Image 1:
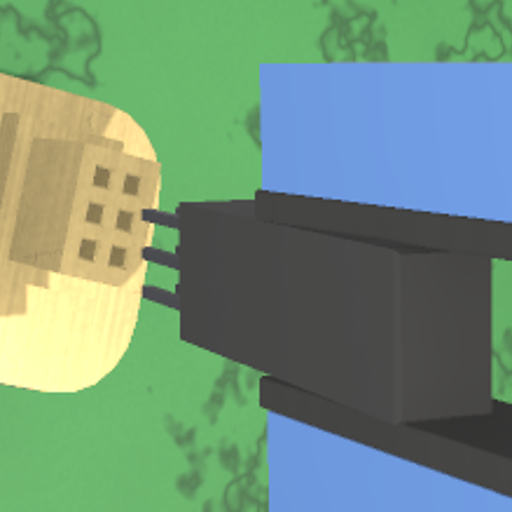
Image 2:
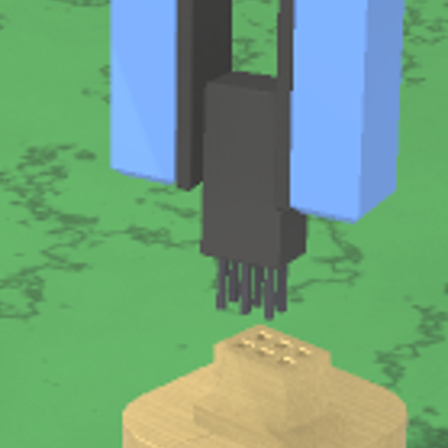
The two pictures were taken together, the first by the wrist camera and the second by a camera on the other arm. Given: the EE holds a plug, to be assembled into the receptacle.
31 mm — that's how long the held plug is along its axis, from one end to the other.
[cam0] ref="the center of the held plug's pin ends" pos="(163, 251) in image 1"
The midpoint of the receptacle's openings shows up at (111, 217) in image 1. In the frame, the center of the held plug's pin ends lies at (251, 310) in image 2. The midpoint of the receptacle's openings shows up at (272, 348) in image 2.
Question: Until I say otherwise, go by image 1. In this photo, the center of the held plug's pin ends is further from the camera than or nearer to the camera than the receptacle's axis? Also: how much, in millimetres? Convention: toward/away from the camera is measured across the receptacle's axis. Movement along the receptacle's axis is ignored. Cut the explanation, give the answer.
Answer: further, 1.9 mm
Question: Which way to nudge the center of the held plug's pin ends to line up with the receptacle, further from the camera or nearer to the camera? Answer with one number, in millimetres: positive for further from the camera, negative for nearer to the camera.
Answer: -1.9
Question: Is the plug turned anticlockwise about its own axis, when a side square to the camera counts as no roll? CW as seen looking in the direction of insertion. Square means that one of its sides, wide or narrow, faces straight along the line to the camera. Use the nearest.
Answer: yes
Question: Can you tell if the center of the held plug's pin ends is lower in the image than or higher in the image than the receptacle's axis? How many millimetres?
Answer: lower, 2.2 mm
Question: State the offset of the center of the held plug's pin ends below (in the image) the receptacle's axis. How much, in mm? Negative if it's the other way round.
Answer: 2.2
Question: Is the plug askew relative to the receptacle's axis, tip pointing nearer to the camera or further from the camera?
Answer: further
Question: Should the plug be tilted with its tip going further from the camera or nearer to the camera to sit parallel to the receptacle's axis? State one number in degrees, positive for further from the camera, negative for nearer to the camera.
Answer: -4
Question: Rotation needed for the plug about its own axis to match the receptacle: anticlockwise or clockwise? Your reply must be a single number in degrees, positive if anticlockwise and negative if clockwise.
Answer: -15
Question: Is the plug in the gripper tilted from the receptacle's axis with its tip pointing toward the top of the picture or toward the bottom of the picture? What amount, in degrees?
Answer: up, 2°
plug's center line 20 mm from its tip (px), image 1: (324, 298)
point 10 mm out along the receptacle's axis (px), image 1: (183, 231)
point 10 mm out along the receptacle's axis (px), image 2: (274, 279)
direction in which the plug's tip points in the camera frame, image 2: [0.00, 0.95, 0.32]
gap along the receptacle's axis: 5.6 mm
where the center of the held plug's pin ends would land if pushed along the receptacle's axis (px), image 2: (250, 348)
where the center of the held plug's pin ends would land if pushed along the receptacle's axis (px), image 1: (123, 243)
